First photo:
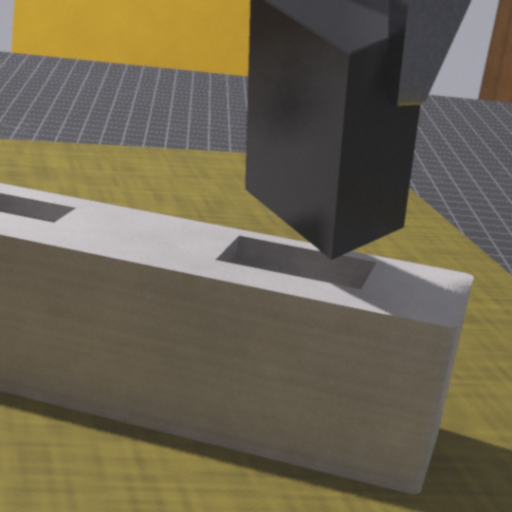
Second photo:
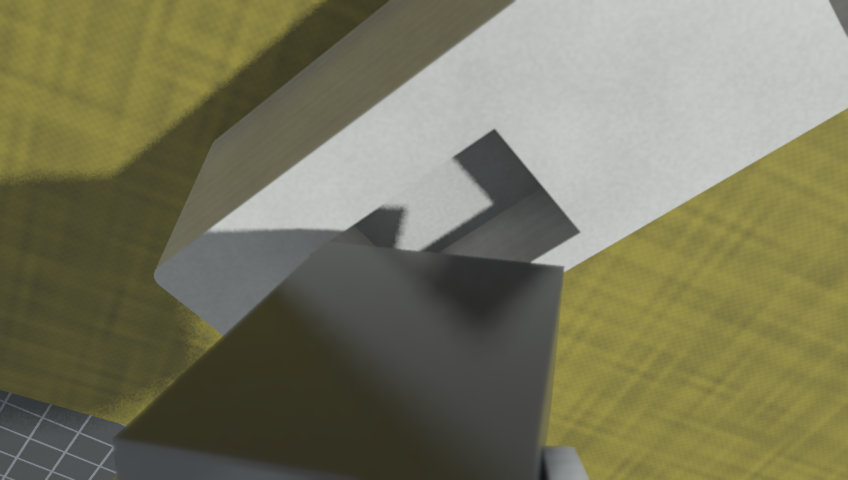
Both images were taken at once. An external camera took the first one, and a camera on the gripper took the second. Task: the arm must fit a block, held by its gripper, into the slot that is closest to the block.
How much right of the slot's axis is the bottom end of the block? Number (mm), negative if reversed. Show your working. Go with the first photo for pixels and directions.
Tip at [322, 209], slot at [296, 261]
Gap along the axis ≈ 13.6 mm
Pushed straight in, it lands at [313, 260]
Its miss has a component of 16.4 px right
Scale that way ≈ 3.98 px/mm
Offset = 16.4 / 3.98 = 4.1 mm
Final answer: 4.1
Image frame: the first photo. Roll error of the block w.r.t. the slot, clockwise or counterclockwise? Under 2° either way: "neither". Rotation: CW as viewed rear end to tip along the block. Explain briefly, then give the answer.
Across its tip, its midline runs from [287, 224] to [356, 194]
Matched to the slot, that would run from [311, 234] to [332, 185]
So it's rolled about 38° clockwise
Final answer: Clockwise
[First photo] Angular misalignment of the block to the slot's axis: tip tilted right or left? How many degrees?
Right, 4°
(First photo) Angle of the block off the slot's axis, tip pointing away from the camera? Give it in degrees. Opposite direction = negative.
21
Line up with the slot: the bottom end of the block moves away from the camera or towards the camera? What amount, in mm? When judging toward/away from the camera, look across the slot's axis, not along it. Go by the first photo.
Towards, 2.5 mm
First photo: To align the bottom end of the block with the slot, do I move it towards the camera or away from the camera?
Towards
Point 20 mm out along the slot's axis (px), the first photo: [309, 185]
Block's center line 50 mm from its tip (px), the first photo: [336, 29]
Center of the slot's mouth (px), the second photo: [444, 243]
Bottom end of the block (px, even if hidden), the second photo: [439, 322]
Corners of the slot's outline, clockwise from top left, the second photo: [309, 254], [494, 128], [581, 232], [402, 338]
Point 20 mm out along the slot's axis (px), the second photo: [446, 326]
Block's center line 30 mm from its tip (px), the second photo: [387, 426]
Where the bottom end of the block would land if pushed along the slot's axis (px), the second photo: [437, 266]
